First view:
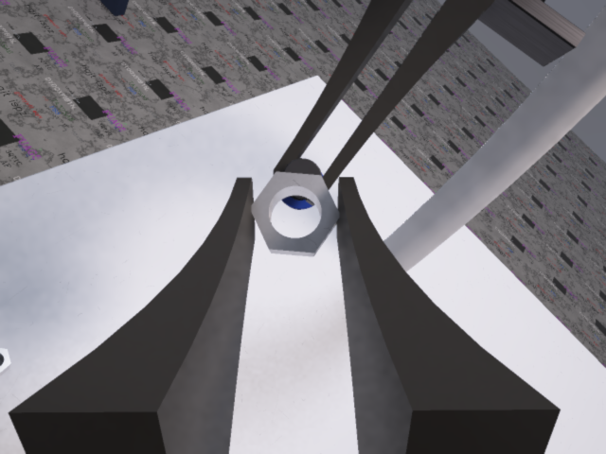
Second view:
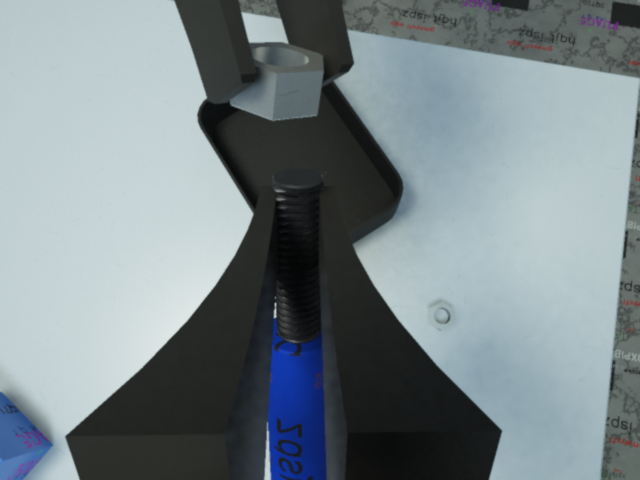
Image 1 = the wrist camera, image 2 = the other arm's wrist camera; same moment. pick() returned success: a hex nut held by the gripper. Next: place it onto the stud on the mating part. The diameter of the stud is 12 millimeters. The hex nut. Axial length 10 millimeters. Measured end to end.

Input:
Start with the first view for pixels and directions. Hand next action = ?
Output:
Swing the hex nut's tail end 11 degrees toward the bottom of the picture, pivoting on its leading end. Shift the hex nut 1.9 mm to the right and 11.7 mm toward the top of the picture. Then push it straight on.
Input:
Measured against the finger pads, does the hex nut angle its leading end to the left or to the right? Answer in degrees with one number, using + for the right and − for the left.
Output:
0
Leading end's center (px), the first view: [295, 219]
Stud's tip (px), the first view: [302, 177]
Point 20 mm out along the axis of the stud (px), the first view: [303, 172]
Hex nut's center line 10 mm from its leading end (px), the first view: [295, 211]
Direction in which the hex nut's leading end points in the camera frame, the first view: [0.00, 0.16, 0.99]
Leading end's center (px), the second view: [275, 101]
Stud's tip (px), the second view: [297, 176]
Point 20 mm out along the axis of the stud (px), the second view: [297, 85]
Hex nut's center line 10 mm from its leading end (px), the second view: [279, 57]
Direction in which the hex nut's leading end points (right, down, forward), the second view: [-0.14, 0.80, 0.59]
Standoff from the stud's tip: 14.2 mm
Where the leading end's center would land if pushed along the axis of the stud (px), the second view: [276, 160]
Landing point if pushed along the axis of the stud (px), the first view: [295, 218]
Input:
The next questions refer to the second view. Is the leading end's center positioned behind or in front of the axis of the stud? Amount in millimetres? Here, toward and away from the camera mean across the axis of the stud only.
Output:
10.9 mm behind
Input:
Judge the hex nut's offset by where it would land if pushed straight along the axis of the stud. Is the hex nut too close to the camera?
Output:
No.
